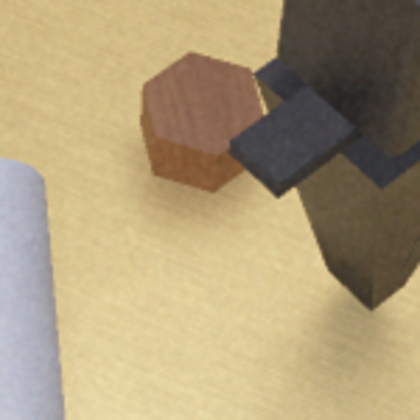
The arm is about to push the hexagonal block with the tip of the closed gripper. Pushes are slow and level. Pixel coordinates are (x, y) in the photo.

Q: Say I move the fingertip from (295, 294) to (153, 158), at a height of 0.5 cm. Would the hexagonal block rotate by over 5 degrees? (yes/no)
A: yes
